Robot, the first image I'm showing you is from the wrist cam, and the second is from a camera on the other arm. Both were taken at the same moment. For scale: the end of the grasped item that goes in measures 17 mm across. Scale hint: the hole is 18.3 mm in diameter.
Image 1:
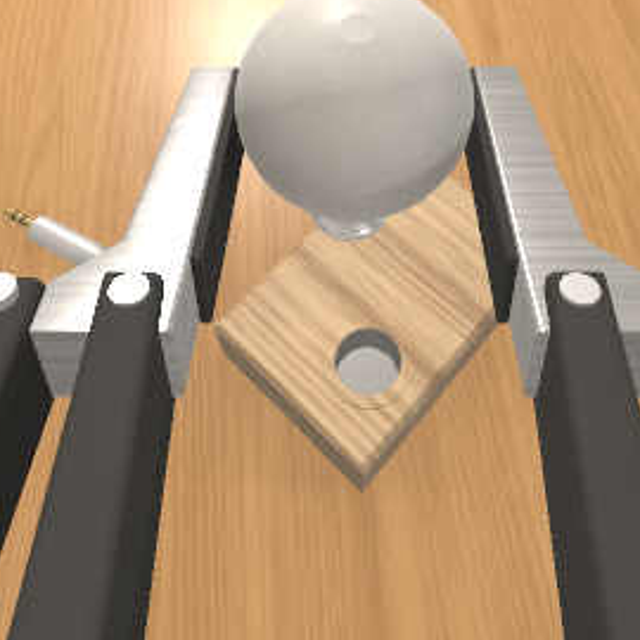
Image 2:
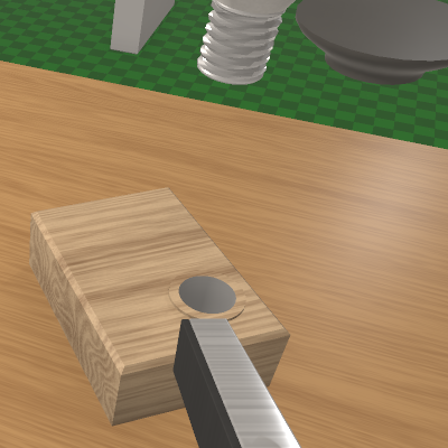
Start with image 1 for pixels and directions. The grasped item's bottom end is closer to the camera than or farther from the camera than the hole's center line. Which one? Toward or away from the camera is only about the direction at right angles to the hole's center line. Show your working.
Image 1: bottom at (349, 204), hole at (367, 360)
Image 2: bottom at (229, 70), hole at (207, 294)
Let g be the gap along the axis, d the offset away from image 1's camera, and s the offset to the right in image 1
s ≈ -4.9 mm
In image 1 it looks 29.8 mm out along the axis: 0.29 g + 0.96 d + 0.04 s = 29.8
In image 2 it looks 55.1 mm out along the axis: 0.76 g + 0.12 d + 0.64 s = 55.1
Solving: g = 75.3 mm, d = 8.5 mm
So: farther
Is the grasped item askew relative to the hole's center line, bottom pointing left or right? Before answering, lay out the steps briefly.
Bottom at (349, 204)
50 mm back along its center line: (356, 62)
If it were straight, that would be at (347, 49)
The difference has a component of 8.8 px right
At about 6.63 px/mm, that's 8.8 / 6.63 = 1.3 mm
Its rear end leans asin(1.3 / 50) = 1° that way, so its bottom points left
So: left
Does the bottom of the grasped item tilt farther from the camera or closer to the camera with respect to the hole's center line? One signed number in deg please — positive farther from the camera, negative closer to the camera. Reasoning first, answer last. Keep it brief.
Bottom at (349, 204)
50 mm back along its center line: (356, 62)
If it were straight, that would be at (347, 49)
The difference has a component of 12.9 px closer to the camera
At about 5.18 px/mm, that's 12.9 / 5.18 = 2.5 mm
Its rear end leans asin(2.5 / 50) = 3° that way, so its bottom points farther from the camera
So: +3
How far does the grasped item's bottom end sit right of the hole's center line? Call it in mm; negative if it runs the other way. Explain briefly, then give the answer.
Bottom at (349, 204), hole at (367, 360)
Gap along the axis ≈ 74.9 mm
Pushed straight in, it lands at (350, 329)
Its miss has a component of 17.7 px left
Scale that way ≈ 3.6 px/mm
Offset = 17.7 / 3.6 = 4.9 mm
So: -4.9
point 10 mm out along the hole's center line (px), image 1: (368, 349)
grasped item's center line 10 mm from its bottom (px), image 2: (241, 29)
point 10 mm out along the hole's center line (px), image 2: (213, 270)
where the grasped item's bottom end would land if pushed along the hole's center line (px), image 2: (176, 293)
